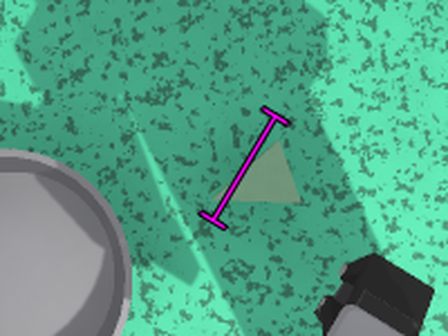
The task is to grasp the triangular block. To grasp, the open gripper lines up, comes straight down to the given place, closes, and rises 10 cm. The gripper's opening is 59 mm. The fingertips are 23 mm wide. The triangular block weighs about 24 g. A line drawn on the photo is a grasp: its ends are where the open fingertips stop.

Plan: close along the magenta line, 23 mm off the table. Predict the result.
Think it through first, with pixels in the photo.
Open fingertips: [213, 220] and [275, 116]
Way in: clear.
The fingers overlap it by 19 mm from their tips.
Width at the pads: 40 mm
Once gripped, the pads press on it head-on.
Weight: about 24 g
Center of mass: [263, 180], 9 mm horizontally from the middle of where it's gripped
The pads can hold that.
Answer: It's held firmly, and lifts cleanly.
